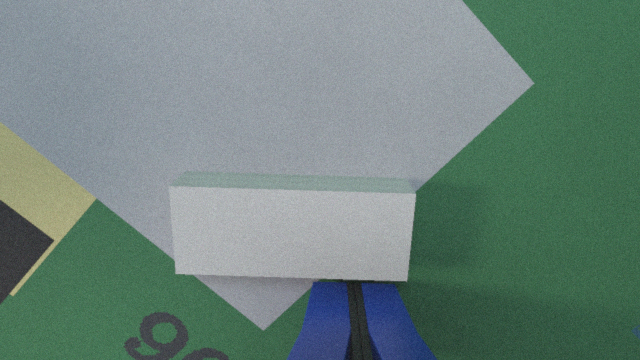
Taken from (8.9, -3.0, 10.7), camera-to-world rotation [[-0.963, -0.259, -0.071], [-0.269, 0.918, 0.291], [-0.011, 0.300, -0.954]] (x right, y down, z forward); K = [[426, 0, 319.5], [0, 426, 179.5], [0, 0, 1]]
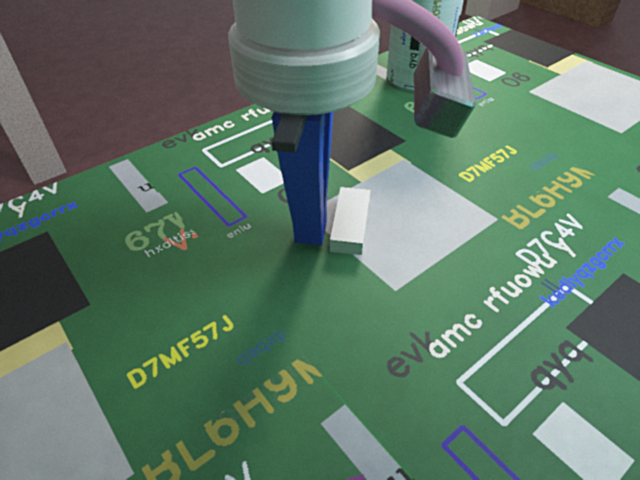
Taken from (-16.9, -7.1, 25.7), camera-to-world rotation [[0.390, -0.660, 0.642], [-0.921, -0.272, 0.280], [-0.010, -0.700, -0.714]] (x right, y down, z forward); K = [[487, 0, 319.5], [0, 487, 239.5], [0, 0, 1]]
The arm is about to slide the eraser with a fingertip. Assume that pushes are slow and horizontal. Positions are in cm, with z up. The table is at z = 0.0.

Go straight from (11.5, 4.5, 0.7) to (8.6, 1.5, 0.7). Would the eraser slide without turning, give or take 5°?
No.
